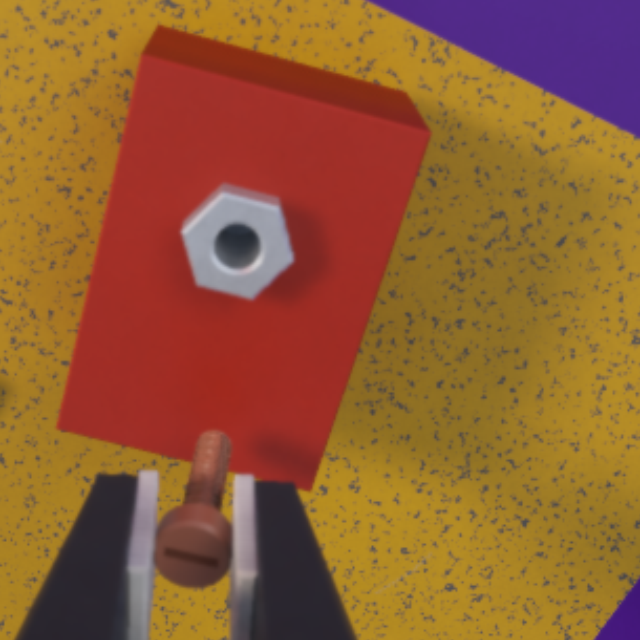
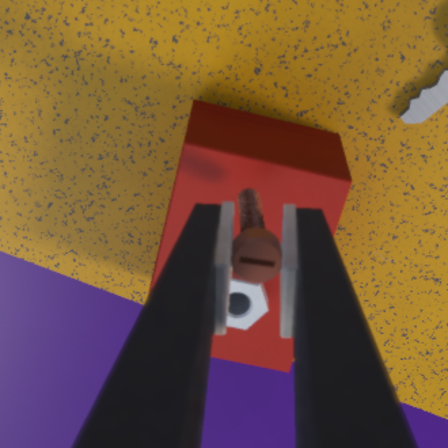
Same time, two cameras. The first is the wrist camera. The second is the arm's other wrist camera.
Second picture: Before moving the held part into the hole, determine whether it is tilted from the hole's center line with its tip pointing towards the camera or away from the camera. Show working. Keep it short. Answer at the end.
Tip at (248, 198)
20 mm back along its center line: (254, 241)
If it were straight, that would be at (247, 244)
The difference has a component of 2.7 px towards the camera
At about 4.61 px/mm, that's 2.7 / 4.61 = 0.6 mm
Its tail end leans asin(0.6 / 20) = 2° that way, so its tip points away from the camera
So: away

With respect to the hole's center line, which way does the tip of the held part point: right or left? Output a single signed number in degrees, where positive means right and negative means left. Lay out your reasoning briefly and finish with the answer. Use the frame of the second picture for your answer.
Tip at (248, 198)
20 mm back along its center line: (254, 241)
If it were straight, that would be at (247, 244)
The difference has a component of 6.6 px right
At about 5.26 px/mm, that's 6.6 / 5.26 = 1.3 mm
Its tail end leans asin(1.3 / 20) = 4° that way, so its tip points left
So: -4

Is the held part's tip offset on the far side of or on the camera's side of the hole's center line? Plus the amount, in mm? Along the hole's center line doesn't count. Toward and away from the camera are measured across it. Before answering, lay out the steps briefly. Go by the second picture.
The second picture: tip at (248, 198), hole at (237, 305)
The first picture: tip at (214, 445), hole at (237, 248)
Let g be the gap along the axis, d the offset away from the second picture's camera, and s the offset to the right in the second picture
s ≈ 1.9 mm
In the second picture it looks -22.6 mm out along the axis: 0.56 g + 0.83 d - 0.01 s = -22.6
In the first picture it looks 27.0 mm out along the axis: 0.29 g - 0.96 d = 27.0
Solving: g = 0.9 mm, d = -27.8 mm
So: 27.8 mm to the camera's side
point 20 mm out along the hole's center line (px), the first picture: (234, 300)
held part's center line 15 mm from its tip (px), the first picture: (202, 501)
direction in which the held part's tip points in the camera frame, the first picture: [0.10, -0.44, 0.89]
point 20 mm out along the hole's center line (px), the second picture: (235, 359)
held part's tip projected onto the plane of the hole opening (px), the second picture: (248, 195)
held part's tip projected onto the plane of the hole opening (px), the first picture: (214, 442)

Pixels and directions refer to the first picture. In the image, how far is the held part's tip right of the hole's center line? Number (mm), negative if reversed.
-1.4

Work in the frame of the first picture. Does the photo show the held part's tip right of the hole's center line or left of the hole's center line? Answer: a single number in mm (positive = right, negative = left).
-1.4

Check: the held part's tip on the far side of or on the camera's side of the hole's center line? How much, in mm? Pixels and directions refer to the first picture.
27.9 mm to the far side

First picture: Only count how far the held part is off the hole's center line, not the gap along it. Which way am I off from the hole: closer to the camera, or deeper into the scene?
Deeper into the scene.
